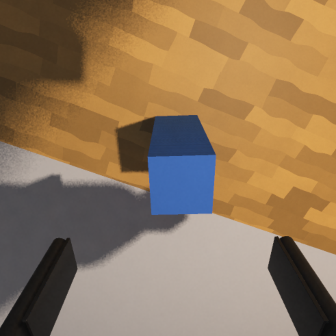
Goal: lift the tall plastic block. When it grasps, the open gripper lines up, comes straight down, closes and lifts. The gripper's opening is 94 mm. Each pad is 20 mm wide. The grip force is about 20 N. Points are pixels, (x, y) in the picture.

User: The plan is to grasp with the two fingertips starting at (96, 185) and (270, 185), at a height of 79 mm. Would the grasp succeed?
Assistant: Yes
